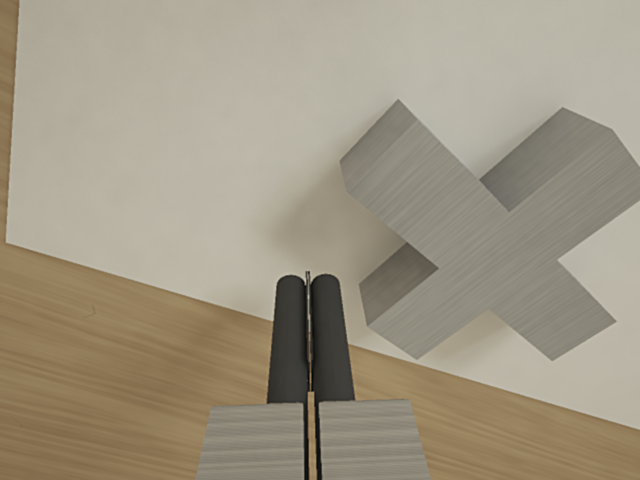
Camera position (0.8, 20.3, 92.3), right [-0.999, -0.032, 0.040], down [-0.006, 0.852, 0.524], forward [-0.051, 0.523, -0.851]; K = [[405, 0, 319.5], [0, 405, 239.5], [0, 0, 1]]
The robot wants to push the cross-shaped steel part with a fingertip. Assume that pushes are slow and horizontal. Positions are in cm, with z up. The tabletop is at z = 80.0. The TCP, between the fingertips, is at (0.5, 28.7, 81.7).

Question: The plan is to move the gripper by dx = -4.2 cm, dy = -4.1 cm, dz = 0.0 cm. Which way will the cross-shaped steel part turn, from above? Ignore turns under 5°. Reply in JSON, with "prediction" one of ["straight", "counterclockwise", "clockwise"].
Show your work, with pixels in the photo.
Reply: The push goes from (308, 285) to (459, 171).
In the photo, it goes mostly right.
The center of mass is at (483, 244). Projected to the push's height, it's at (489, 252).
The push's line passes above the center of mass.
Pushing right, above the center of mass, turns it clockwise.
Answer: {"prediction": "clockwise"}

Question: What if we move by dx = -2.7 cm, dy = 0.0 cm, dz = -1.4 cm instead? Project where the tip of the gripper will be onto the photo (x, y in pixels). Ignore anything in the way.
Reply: (382, 262)
